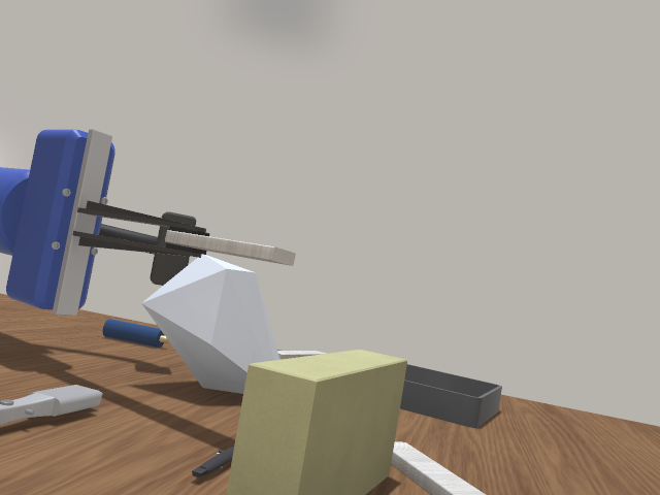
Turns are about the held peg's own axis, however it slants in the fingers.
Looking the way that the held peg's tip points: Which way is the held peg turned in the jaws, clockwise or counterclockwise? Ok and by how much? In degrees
Counterclockwise, 3°
